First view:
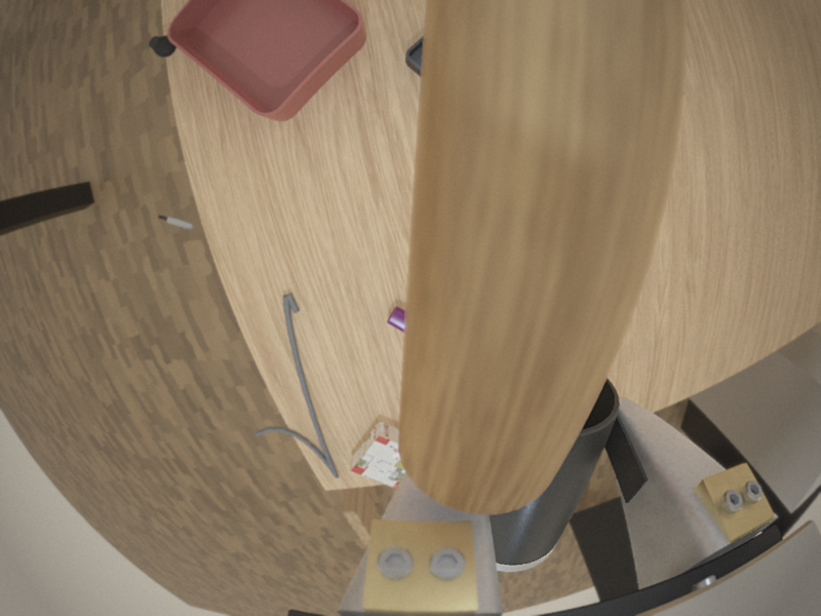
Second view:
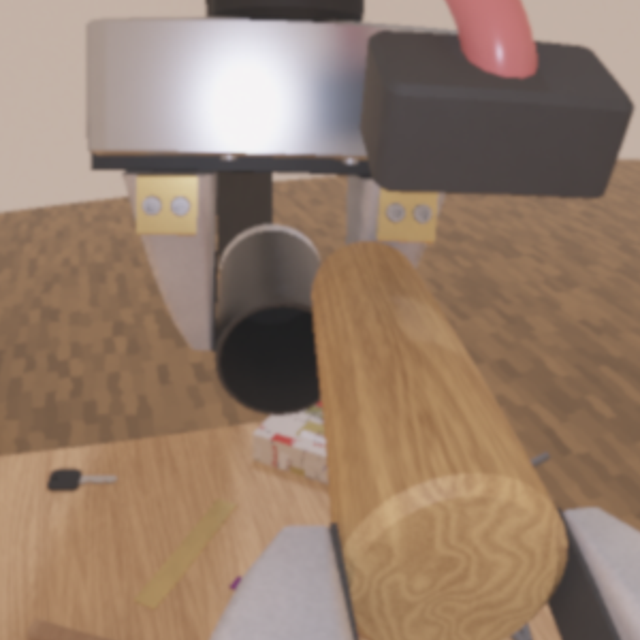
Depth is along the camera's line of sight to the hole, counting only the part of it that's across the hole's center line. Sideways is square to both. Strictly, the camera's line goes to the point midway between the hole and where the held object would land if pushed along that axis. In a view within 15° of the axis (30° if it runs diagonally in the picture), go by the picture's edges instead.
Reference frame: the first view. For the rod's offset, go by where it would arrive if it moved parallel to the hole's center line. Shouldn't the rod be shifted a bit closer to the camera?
No
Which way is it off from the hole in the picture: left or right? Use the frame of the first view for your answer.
Left
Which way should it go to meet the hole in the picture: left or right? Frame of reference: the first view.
Right
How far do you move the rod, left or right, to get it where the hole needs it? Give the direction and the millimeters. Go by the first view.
13.4 mm right
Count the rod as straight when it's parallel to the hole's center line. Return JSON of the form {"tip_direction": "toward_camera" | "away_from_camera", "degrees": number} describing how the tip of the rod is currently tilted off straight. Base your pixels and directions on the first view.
{"tip_direction": "away_from_camera", "degrees": 5}
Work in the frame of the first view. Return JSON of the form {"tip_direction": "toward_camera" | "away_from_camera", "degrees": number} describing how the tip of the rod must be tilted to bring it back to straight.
{"tip_direction": "toward_camera", "degrees": 5}
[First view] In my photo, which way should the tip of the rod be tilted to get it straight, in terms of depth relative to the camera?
Toward the camera
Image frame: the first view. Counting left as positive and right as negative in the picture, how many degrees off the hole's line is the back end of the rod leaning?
-6°
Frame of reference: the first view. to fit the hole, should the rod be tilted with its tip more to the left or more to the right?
right
